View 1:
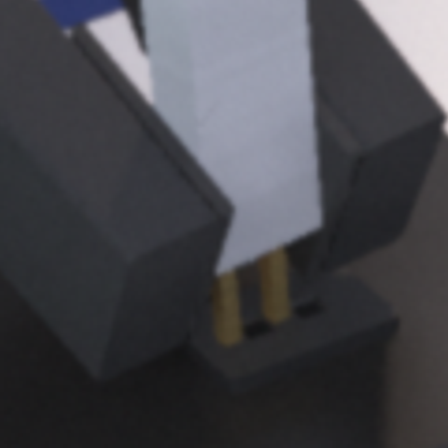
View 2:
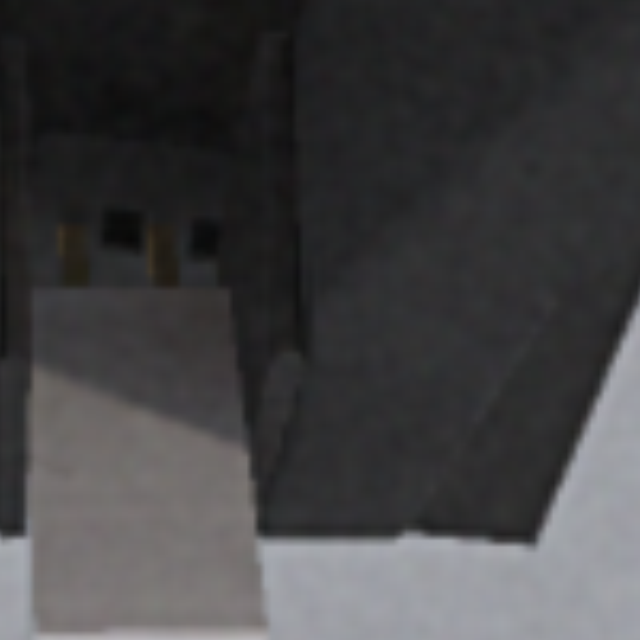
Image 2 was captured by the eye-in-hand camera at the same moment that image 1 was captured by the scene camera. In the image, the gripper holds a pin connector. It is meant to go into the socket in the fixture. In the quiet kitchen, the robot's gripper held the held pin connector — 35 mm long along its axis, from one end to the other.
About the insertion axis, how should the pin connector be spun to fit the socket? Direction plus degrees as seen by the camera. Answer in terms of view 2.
CW 7°
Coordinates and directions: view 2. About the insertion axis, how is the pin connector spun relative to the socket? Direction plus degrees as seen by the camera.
CCW 7°
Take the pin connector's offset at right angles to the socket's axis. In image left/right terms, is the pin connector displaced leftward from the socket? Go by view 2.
Yes
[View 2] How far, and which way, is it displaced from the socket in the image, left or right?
2.9 mm left
